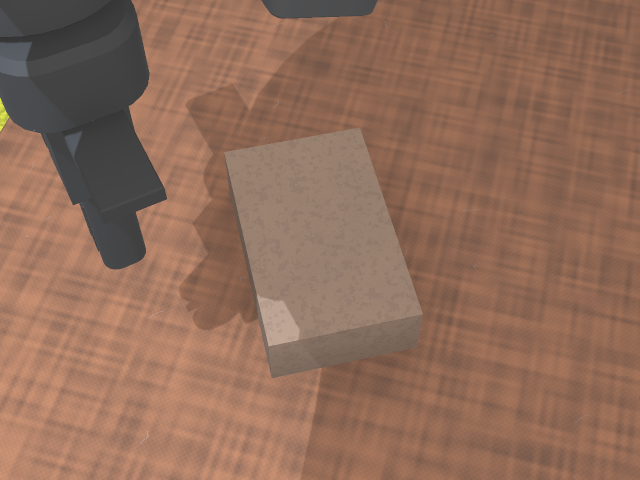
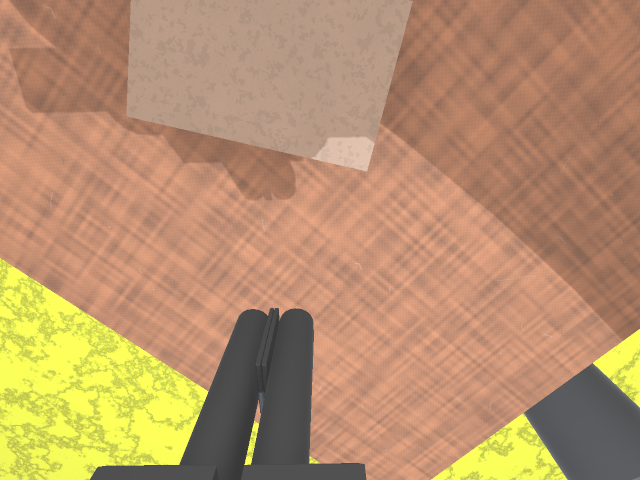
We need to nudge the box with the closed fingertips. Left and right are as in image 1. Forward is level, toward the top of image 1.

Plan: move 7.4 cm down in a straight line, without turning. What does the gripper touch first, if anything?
Nothing
